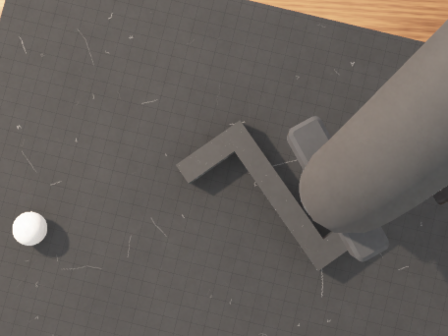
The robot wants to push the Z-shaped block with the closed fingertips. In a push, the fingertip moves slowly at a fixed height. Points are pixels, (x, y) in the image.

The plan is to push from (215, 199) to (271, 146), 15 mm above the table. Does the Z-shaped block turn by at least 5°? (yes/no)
yes
